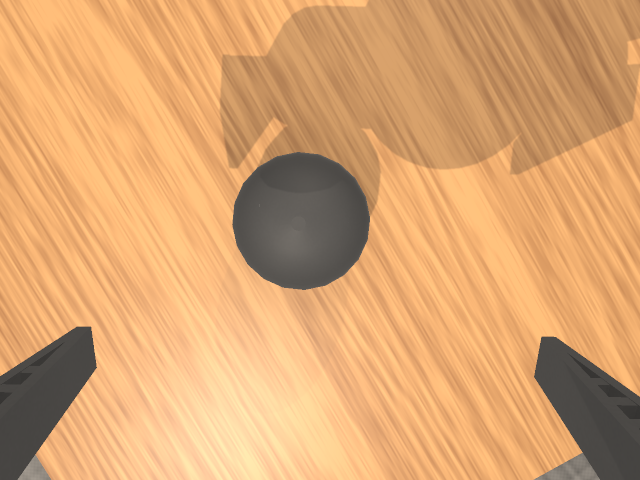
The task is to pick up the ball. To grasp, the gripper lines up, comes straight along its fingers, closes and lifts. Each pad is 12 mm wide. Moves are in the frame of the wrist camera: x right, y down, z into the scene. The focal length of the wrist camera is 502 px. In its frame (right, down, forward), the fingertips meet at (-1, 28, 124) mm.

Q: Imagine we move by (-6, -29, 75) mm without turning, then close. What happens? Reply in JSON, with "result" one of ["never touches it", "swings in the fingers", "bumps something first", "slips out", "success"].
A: {"result": "success"}

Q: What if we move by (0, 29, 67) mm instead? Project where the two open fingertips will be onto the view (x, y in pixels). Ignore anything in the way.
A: (173, 384) and (461, 390)

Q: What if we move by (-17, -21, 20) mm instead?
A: (68, 258) and (449, 267)

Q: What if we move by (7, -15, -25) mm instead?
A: (71, 300) and (625, 312)
